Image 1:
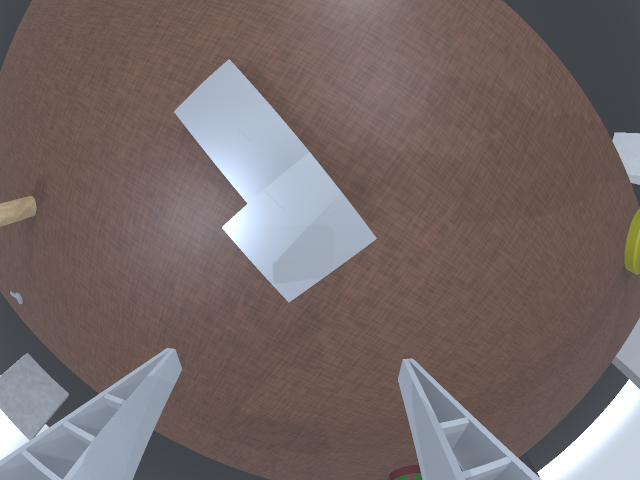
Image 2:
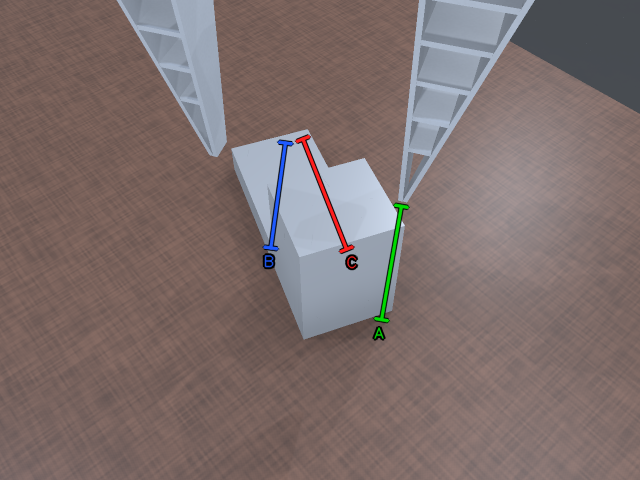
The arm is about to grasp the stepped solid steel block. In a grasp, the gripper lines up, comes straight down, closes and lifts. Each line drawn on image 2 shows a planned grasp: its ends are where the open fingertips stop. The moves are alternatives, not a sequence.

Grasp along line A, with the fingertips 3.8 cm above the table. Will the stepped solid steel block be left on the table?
Yes

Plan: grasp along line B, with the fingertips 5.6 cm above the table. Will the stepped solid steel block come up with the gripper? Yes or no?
No
